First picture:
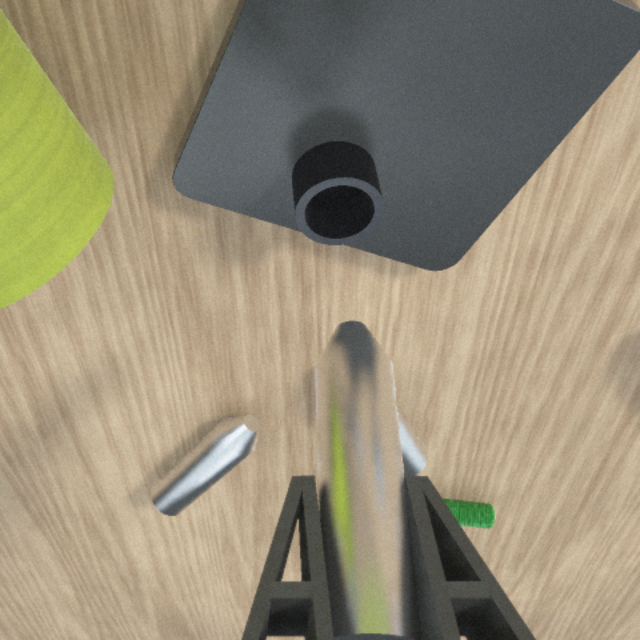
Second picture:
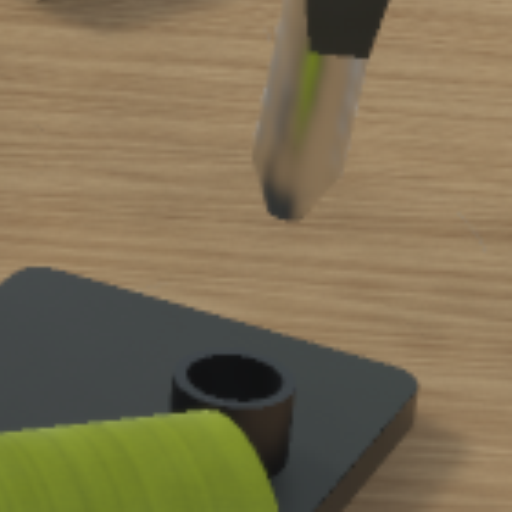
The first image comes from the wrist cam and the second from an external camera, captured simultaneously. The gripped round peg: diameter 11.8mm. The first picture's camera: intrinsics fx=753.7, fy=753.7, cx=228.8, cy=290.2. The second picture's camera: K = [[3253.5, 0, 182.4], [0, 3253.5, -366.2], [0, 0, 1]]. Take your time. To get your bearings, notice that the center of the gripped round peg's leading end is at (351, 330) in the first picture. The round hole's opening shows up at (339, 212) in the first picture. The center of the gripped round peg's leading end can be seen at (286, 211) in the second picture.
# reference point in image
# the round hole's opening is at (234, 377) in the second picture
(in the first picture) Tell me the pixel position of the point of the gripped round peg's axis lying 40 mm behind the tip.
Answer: (368, 589)
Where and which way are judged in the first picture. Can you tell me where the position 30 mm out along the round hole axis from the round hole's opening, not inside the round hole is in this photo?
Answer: (359, 344)
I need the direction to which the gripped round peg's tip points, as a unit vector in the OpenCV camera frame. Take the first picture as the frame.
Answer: [0.05, -0.79, 0.62]
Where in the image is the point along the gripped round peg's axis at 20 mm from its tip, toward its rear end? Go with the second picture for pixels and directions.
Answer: (317, 67)
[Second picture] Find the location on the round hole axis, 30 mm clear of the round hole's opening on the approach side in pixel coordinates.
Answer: (256, 159)
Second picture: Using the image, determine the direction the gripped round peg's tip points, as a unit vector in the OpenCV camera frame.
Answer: [-0.18, 0.94, 0.30]
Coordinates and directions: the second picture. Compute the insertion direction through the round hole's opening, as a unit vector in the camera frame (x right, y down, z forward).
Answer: [-0.09, 0.96, 0.26]
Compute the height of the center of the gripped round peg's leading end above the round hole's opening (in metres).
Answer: 0.0235 m
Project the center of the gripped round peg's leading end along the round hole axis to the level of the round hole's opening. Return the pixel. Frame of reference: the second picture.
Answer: (268, 381)
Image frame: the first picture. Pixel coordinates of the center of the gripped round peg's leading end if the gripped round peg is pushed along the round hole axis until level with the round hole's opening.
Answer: (336, 231)
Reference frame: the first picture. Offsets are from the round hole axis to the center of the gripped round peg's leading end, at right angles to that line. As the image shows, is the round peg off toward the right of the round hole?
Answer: No
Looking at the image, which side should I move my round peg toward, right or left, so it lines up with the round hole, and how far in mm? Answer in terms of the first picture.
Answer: Right, 1.0 mm
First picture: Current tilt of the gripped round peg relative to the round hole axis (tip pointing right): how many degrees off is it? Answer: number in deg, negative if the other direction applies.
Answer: 4
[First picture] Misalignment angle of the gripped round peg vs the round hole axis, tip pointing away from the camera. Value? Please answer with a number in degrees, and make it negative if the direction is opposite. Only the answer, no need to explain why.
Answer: -5
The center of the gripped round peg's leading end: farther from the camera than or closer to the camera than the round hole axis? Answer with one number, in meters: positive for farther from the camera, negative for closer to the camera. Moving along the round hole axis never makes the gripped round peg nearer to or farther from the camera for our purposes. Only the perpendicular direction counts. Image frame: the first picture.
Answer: 0.0042
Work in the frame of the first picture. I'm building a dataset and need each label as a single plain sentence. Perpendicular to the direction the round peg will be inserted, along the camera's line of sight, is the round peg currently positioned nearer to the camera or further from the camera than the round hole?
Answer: It is positioned further from the camera.
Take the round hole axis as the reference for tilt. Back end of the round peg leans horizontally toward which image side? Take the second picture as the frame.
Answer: Right
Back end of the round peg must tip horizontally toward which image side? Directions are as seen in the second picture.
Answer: Left
